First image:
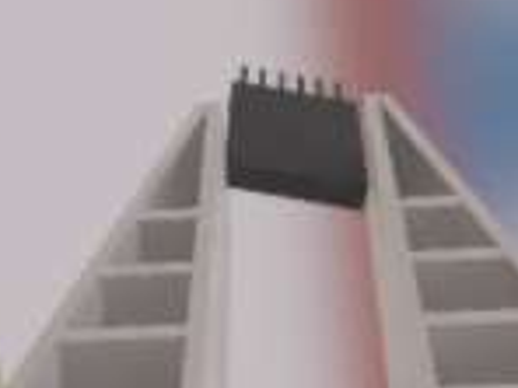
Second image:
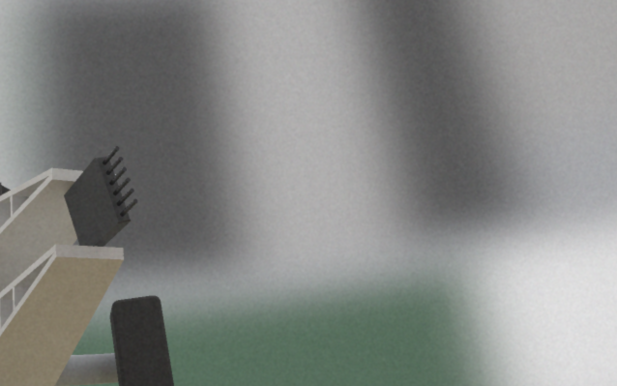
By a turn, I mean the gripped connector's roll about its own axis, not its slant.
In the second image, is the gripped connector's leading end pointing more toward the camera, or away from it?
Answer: Toward
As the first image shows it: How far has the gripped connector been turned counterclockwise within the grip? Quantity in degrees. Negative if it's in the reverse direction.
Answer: -15
